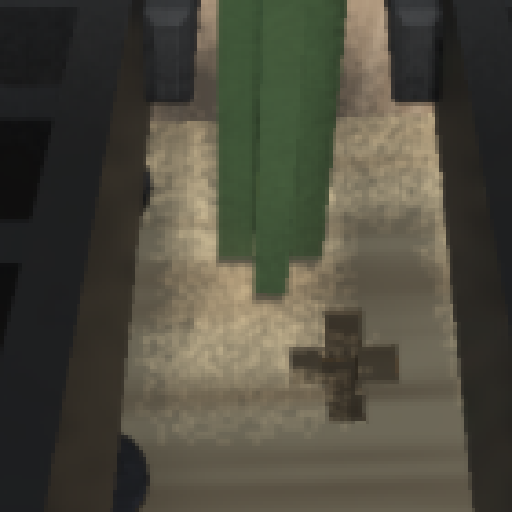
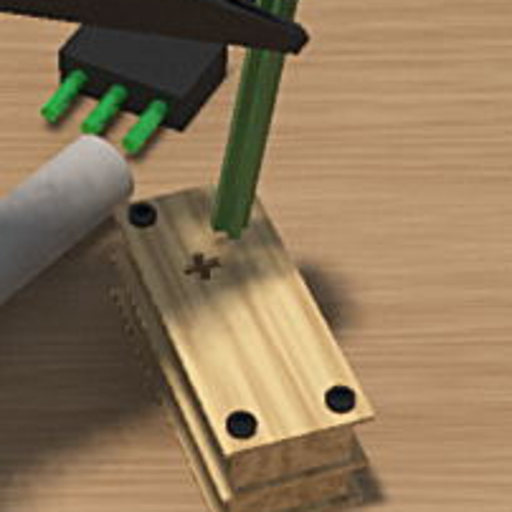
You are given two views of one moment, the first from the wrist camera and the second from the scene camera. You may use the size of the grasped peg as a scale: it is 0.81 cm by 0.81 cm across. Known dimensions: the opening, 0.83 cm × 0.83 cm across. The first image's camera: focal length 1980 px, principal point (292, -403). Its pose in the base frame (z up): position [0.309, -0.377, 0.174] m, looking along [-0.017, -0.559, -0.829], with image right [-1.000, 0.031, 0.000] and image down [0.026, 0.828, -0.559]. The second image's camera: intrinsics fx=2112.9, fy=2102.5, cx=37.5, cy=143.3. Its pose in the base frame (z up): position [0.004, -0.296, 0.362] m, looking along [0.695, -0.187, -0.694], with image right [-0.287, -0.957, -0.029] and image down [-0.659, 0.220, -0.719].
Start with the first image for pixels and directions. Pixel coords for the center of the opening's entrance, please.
(344, 364)

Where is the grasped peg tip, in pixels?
(270, 244)

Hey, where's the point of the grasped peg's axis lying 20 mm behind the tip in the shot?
(275, 131)

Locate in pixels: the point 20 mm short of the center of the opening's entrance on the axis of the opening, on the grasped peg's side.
(350, 294)

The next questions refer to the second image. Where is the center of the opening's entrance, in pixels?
(202, 265)

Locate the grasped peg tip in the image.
(228, 227)

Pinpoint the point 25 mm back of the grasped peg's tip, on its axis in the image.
(245, 148)

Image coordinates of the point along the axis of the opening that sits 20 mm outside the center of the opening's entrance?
(204, 203)

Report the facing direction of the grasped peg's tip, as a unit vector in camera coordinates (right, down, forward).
[-0.08, 0.72, 0.69]

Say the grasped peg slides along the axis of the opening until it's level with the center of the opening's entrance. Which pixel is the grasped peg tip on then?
(227, 240)

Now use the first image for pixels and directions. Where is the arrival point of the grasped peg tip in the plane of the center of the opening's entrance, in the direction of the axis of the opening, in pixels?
(271, 259)

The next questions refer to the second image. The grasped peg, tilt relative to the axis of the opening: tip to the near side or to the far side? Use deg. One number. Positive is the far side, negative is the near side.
-1

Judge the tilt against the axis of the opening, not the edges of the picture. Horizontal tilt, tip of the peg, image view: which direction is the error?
Left

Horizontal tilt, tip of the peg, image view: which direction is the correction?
Right

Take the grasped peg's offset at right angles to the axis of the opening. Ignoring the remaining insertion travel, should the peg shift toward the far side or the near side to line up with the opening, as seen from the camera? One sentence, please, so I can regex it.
It should shift toward the near side.

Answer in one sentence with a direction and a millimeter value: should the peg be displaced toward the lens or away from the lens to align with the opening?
It should be displaced 8.2 mm toward the lens.

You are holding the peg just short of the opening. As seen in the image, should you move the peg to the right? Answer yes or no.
No

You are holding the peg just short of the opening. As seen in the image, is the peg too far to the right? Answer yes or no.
Yes

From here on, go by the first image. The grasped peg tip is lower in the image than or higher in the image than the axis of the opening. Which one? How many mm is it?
8.0 mm higher

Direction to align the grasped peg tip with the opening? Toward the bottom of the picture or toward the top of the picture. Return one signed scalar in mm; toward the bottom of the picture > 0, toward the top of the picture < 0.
8.0
